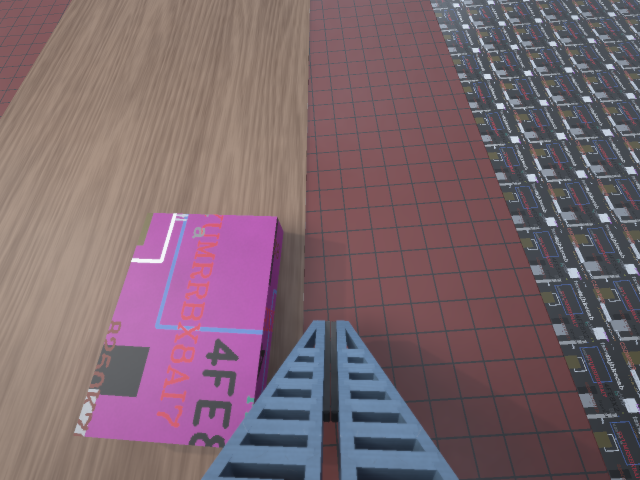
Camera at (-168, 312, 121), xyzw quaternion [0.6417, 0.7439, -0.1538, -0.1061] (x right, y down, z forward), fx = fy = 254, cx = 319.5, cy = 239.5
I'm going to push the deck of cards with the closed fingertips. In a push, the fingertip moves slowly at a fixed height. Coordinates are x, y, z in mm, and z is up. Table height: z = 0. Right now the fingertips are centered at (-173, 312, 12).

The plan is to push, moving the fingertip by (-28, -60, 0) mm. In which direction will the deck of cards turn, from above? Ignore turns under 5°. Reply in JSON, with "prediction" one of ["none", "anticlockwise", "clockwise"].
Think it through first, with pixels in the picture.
The push goes from (330, 325) to (212, 242).
In the picture, it goes mostly left.
The center of mass is at (199, 313). Projected to the push's height, it's at (195, 312).
The push's line passes above the center of mass.
Pushing left, above the center of mass, turns it counterclockwise.
Answer: {"prediction": "anticlockwise"}

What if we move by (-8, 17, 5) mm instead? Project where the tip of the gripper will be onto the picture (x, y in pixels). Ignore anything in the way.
(376, 309)
